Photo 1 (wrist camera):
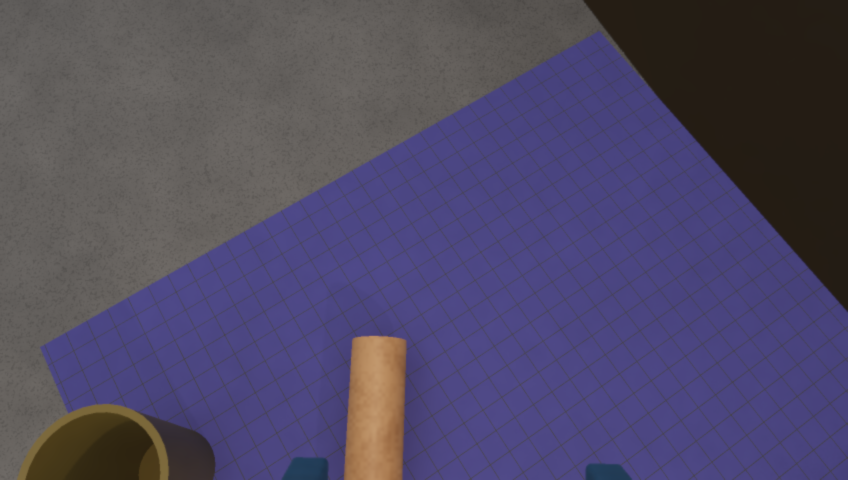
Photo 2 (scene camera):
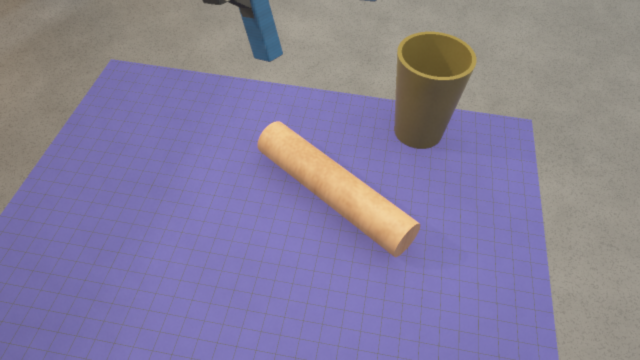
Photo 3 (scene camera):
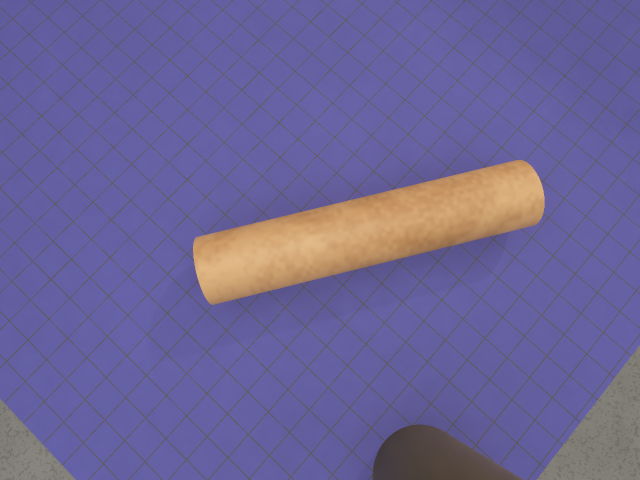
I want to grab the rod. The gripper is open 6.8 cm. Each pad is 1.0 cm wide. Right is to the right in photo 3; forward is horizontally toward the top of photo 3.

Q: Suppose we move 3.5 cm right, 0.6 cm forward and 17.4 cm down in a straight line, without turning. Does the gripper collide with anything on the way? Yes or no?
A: Yes
